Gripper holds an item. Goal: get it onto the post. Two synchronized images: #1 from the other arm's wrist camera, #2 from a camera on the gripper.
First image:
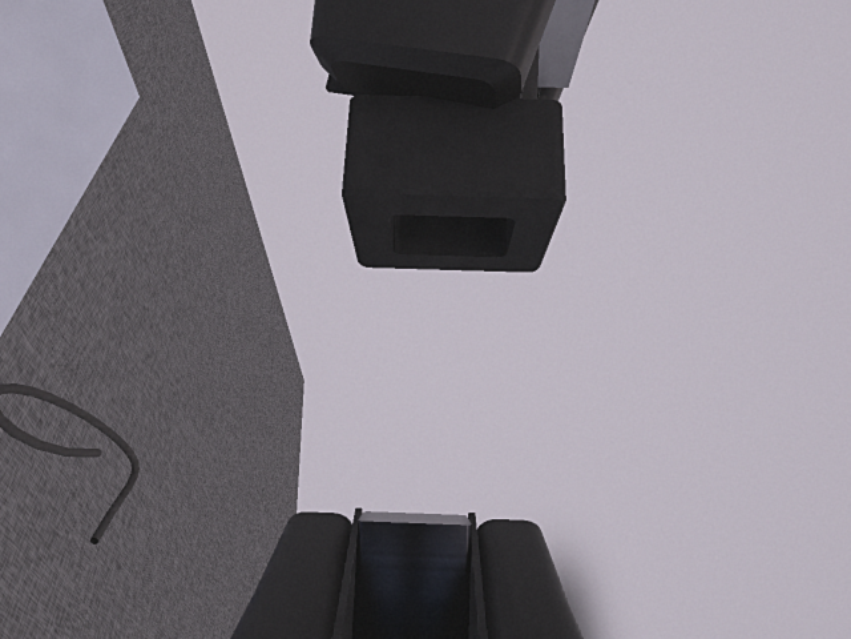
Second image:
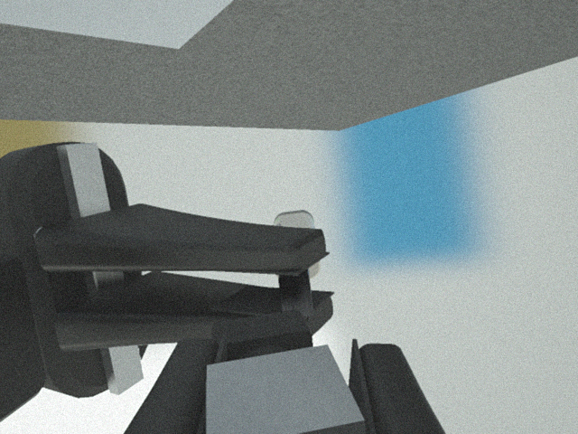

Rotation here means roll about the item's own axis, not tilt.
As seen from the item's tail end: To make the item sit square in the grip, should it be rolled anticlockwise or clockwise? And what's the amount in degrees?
Clockwise, 7.7°
